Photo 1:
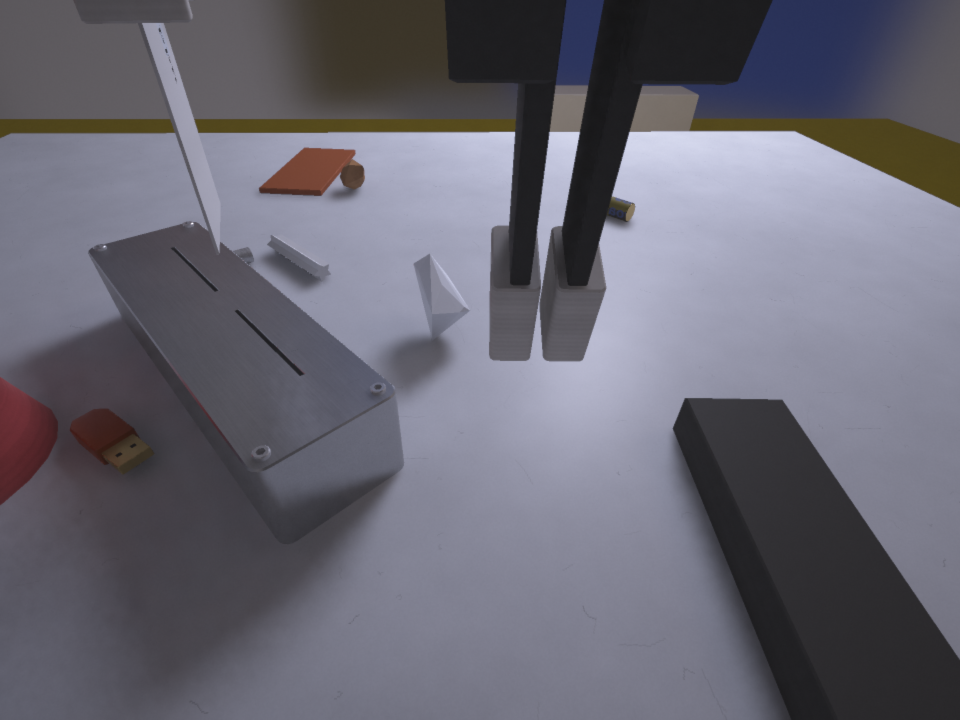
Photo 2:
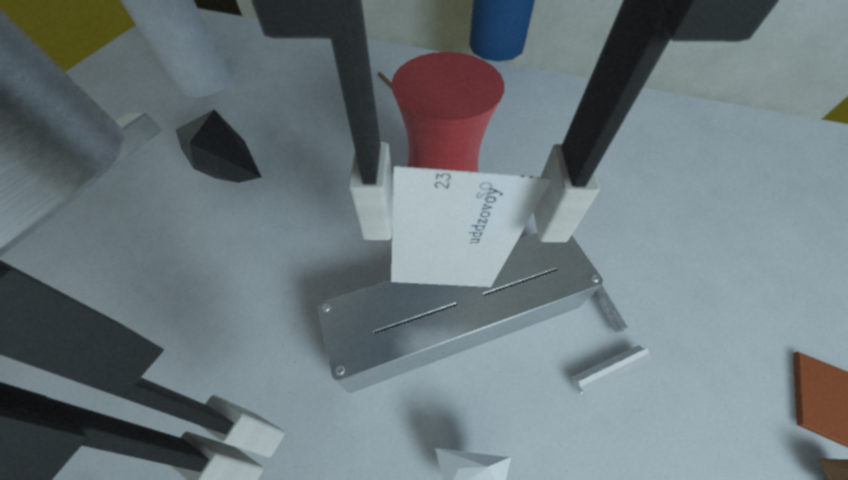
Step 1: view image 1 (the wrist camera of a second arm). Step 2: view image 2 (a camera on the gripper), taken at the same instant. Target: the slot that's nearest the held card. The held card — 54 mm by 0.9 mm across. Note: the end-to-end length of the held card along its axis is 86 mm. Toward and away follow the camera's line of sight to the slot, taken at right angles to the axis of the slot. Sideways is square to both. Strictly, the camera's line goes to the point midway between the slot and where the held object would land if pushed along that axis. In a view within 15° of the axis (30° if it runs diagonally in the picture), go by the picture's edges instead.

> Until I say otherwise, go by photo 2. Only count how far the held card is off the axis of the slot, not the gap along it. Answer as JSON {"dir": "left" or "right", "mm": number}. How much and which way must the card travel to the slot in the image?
{"dir": "left", "mm": 14}
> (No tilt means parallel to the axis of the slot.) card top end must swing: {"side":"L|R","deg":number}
{"side":"L","deg":5}
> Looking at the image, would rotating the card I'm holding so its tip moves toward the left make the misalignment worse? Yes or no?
Yes
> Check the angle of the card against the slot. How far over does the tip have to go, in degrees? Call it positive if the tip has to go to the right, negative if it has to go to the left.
+5°
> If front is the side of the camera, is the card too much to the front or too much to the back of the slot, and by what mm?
Too much to the back, 5 mm.
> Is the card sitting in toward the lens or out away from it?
out
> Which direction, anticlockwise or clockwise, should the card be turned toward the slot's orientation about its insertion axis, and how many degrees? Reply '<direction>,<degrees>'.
anticlockwise,21
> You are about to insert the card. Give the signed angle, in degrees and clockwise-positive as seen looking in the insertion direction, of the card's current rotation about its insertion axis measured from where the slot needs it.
+21°
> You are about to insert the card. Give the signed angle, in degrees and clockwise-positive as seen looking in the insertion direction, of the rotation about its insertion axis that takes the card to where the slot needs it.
-21°
